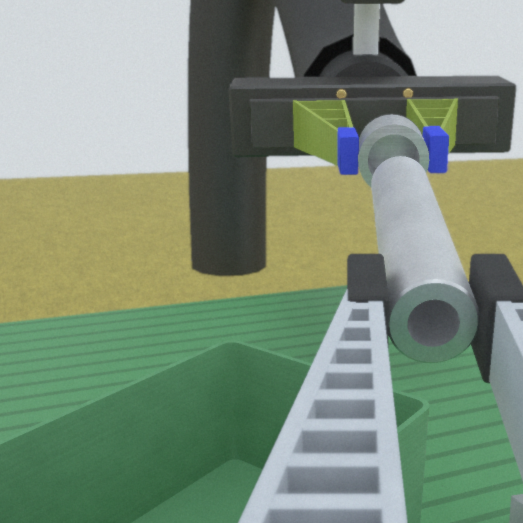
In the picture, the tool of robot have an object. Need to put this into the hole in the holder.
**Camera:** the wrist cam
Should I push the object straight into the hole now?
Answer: Yes. It's lined up and straight, so guide it straight in.
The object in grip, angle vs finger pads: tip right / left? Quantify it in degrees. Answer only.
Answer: 0.0 degrees
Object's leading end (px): (399, 184)
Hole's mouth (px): (393, 160)
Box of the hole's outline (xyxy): [368, 134, 419, 185]
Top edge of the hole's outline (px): (394, 134)
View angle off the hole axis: 13.7 degrees
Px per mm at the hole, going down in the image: 2.4
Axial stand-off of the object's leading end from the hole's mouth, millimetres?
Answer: Can't tell exactly from nearly end-on: probably 27 to 58 mm. A side view would settle it.
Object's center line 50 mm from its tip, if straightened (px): (410, 227)
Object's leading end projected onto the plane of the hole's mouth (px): (393, 160)
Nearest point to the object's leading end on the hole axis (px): (399, 184)
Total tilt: 0.0 degrees
